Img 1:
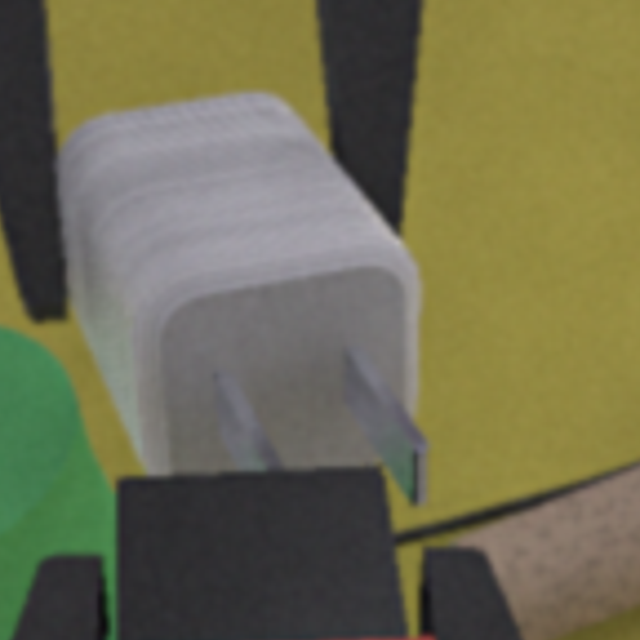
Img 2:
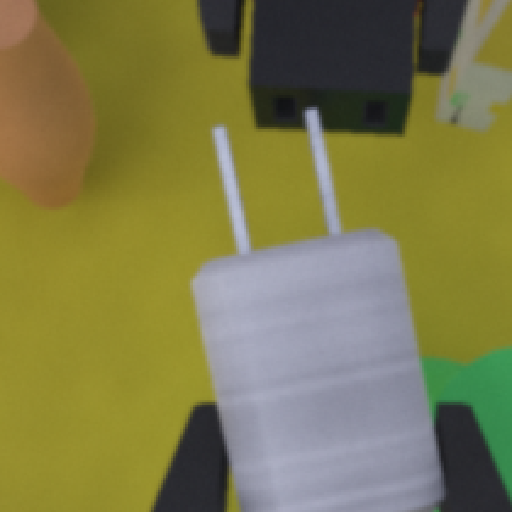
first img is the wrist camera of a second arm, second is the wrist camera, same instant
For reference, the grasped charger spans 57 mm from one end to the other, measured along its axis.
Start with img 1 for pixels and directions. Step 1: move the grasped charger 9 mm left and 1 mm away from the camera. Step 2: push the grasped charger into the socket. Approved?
No. Swing the grasped charger's back end 14.8° right and 9.3° towards the camera, pivoting on its tip. Then make that move, and slide it straight in.
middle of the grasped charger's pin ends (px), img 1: (353, 493)
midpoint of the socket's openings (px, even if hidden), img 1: (250, 529)
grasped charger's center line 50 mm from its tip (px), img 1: (197, 237)
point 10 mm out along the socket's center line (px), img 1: (244, 446)
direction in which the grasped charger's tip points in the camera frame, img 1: [0.31, 0.58, -0.75]
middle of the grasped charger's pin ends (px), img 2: (265, 121)
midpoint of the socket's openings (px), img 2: (330, 112)
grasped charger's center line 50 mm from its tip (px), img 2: (337, 471)
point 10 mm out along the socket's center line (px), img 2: (327, 180)
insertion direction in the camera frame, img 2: [0.04, -0.99, 0.10]
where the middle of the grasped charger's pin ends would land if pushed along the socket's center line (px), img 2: (266, 104)
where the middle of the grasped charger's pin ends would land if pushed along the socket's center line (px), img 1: (355, 514)
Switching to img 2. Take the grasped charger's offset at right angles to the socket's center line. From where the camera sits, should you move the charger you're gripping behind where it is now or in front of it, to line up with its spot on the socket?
Behind
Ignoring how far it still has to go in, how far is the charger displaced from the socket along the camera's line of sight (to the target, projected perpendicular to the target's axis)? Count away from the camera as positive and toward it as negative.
-1 mm
